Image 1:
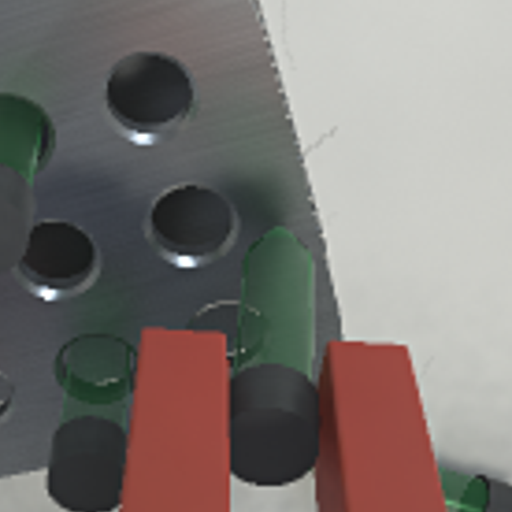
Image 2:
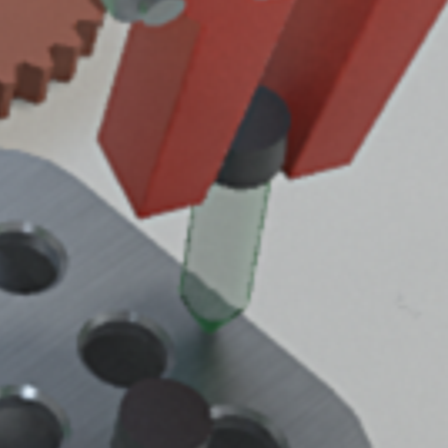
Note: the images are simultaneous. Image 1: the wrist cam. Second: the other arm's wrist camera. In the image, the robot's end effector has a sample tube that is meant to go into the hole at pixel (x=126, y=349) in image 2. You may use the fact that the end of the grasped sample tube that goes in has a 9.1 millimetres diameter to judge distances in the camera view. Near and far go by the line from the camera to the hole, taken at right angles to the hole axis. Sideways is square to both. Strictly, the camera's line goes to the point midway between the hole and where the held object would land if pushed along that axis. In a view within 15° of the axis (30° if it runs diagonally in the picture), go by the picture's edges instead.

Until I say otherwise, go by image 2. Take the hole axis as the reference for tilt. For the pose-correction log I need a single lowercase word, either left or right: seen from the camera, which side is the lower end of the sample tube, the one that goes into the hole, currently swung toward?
right

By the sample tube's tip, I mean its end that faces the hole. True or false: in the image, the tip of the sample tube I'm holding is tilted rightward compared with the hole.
True

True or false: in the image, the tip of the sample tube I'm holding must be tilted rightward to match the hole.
False

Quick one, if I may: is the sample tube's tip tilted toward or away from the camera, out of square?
Away

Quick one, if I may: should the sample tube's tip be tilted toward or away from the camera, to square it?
Toward

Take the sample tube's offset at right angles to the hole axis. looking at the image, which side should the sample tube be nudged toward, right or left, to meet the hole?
left

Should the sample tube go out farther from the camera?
No

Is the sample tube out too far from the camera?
Yes
